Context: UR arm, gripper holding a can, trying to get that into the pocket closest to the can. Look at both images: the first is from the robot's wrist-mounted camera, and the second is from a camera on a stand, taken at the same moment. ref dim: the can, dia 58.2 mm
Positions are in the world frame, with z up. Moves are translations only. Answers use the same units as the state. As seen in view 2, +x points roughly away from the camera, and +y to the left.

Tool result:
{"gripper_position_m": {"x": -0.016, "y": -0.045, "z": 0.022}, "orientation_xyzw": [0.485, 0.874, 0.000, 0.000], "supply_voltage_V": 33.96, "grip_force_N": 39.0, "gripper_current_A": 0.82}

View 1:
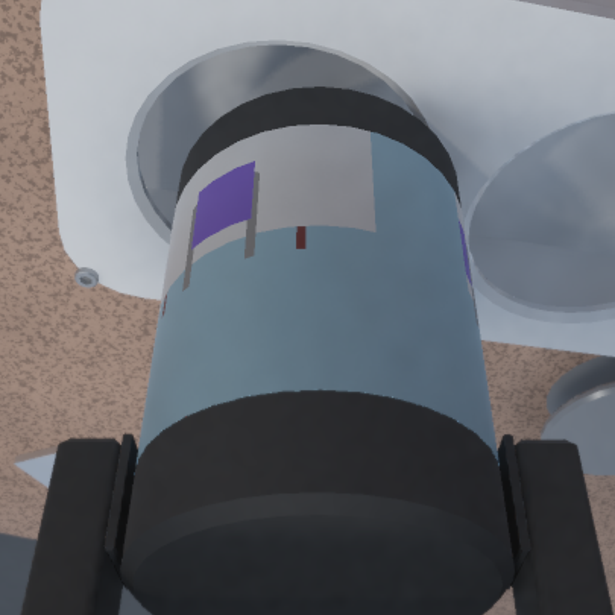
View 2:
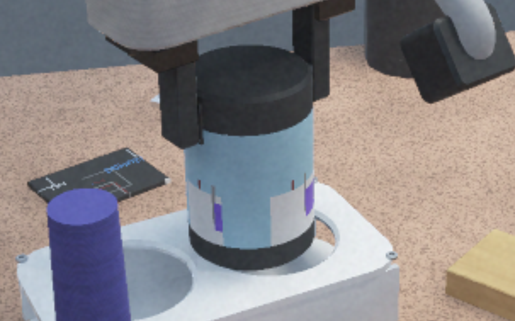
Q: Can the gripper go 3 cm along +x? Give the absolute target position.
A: {"x": 0.014, "y": -0.045, "z": 0.022}
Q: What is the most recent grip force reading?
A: 39.0 N
